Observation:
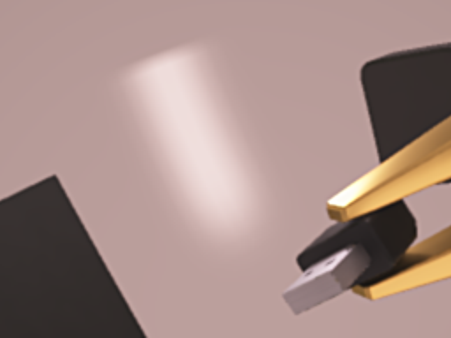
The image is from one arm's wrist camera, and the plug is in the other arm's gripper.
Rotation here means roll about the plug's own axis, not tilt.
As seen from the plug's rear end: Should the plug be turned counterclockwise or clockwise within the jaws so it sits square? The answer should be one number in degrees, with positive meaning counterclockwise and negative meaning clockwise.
20
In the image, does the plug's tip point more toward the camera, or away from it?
Toward
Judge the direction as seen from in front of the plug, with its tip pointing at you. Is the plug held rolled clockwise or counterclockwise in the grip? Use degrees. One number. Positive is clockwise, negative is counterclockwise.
-20
